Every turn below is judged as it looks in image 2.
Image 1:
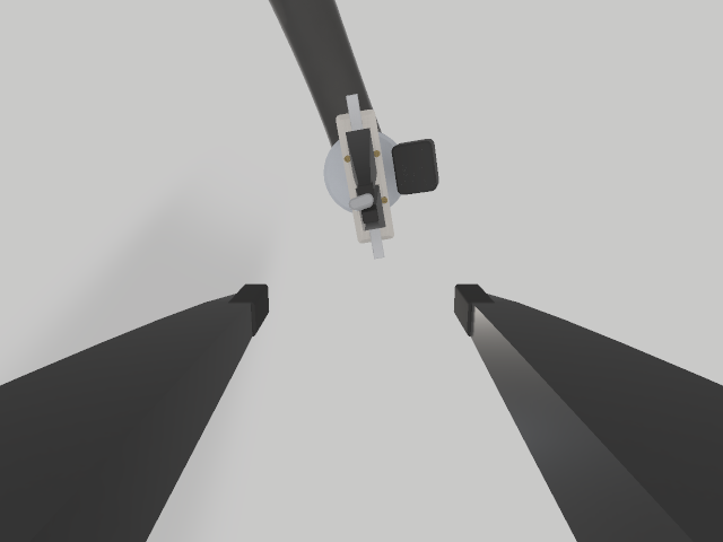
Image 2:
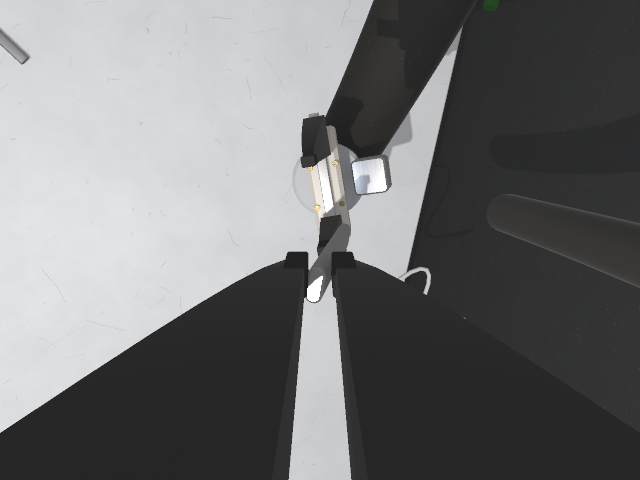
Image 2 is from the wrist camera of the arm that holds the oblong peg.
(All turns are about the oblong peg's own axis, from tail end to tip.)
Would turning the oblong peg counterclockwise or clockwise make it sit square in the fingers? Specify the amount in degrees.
9.4° counterclockwise

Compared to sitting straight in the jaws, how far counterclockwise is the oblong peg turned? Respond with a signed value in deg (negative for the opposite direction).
-9.4

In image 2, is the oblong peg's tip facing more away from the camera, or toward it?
away
